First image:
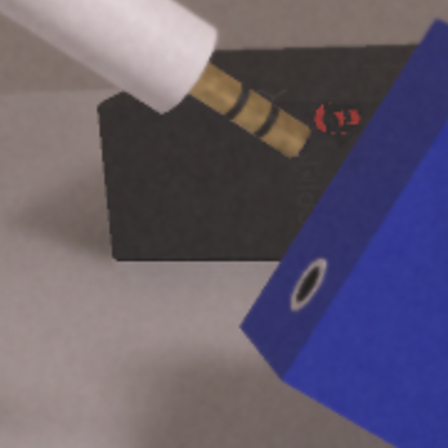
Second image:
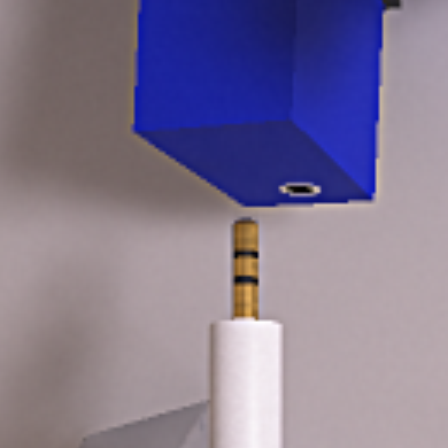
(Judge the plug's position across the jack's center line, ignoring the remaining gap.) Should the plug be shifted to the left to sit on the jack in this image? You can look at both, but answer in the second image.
No
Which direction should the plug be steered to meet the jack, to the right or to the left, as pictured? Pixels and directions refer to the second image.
It should be steered to the right.
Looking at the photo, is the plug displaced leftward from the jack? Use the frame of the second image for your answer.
Yes
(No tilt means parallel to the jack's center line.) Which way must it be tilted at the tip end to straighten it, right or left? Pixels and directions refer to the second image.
right
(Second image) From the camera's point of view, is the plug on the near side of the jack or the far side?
The near side.
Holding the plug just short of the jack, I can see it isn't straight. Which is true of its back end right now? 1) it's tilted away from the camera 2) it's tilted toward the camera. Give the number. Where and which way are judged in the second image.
2
